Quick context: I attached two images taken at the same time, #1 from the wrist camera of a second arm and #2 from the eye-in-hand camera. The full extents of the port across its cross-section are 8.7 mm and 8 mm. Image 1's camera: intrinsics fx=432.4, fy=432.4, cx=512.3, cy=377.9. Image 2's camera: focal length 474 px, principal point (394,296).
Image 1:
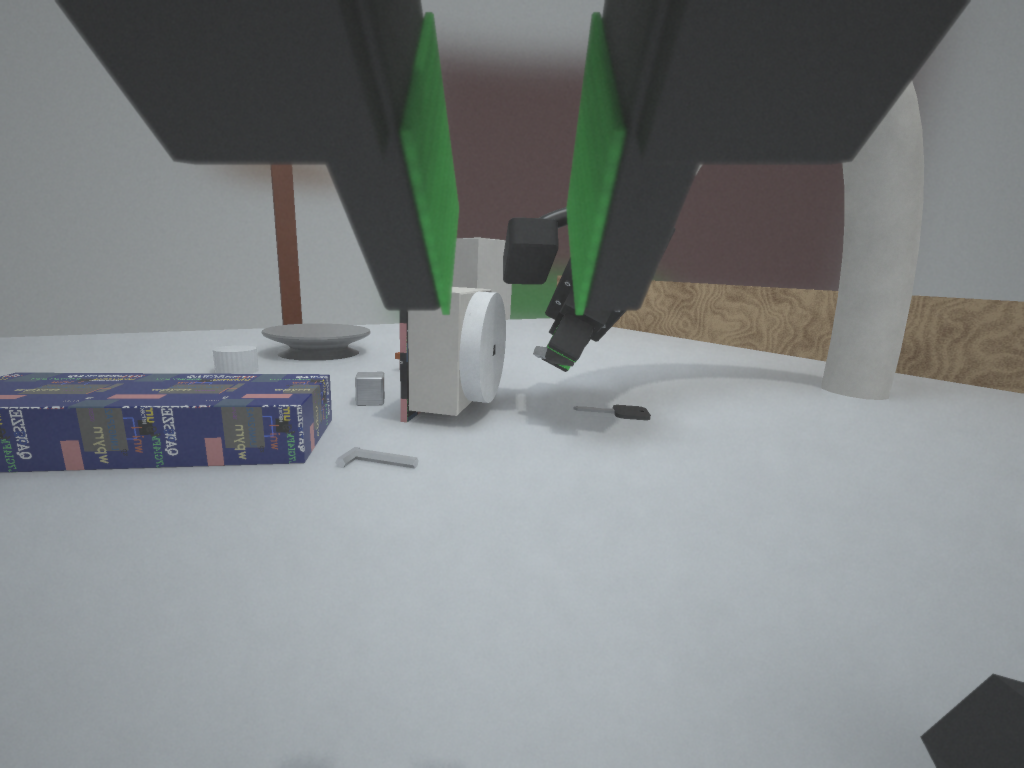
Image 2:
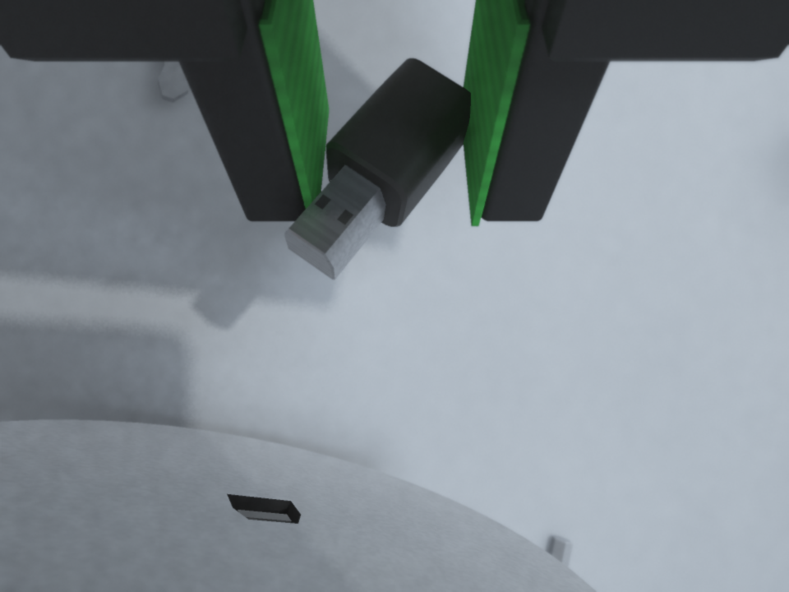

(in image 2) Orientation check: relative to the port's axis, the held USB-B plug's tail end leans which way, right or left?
right
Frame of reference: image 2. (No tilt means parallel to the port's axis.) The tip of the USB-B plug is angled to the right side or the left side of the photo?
It is angled to the left side.
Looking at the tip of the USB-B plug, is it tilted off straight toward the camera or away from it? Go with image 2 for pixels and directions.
Toward
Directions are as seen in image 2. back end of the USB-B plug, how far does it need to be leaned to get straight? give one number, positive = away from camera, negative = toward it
-7°
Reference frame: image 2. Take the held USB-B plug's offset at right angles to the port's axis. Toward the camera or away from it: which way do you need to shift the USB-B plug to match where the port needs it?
Away
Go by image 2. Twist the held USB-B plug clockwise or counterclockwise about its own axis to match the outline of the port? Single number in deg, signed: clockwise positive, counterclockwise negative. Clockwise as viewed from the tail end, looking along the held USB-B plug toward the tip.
-27
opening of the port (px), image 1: (494,350)
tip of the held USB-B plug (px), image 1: (536,351)
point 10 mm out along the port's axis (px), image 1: (506,351)
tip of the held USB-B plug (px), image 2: (308,254)
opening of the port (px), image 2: (266,508)
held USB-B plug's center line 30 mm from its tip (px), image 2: (433,105)
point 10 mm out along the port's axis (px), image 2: (289,428)
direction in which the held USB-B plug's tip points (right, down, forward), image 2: [-0.57, 0.76, -0.31]
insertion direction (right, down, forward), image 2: [-0.25, 0.96, -0.15]
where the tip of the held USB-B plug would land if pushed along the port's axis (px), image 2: (233,508)
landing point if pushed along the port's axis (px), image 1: (495,347)
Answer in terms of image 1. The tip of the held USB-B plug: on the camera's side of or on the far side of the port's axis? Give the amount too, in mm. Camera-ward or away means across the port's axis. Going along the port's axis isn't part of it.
far side, 4.0 mm
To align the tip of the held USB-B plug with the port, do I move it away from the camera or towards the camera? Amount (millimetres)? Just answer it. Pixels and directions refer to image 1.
towards, 4.0 mm
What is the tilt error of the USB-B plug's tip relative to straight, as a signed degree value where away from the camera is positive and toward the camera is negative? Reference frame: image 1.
+23°
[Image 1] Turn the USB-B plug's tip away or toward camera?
toward
